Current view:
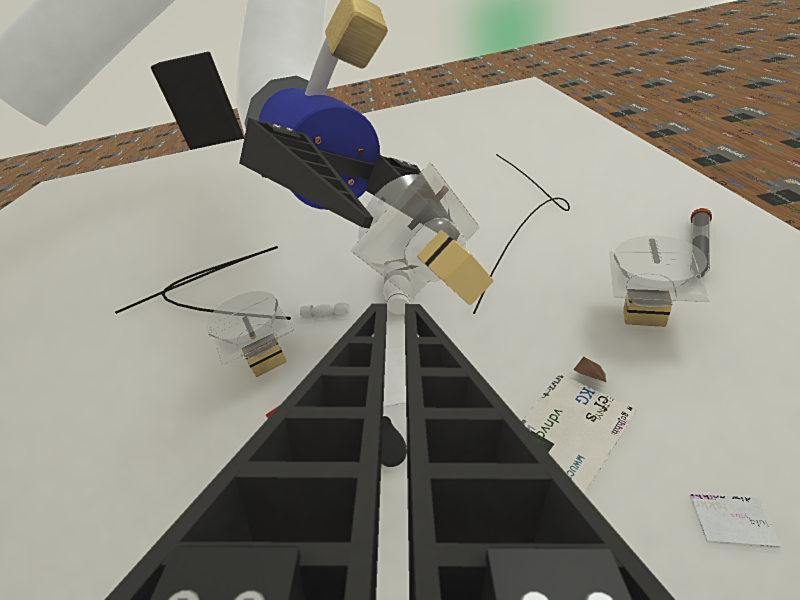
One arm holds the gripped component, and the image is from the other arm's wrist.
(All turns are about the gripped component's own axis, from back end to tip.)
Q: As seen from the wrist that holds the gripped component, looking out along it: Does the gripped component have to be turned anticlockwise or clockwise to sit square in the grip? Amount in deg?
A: clockwise, 27 degrees
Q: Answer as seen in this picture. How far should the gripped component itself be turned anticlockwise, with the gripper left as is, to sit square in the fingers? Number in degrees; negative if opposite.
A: 27
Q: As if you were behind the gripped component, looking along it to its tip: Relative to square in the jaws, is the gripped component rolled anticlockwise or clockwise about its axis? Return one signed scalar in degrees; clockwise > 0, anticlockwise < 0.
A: -27
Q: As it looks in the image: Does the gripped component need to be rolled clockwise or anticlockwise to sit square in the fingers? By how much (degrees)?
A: anticlockwise, 27 degrees
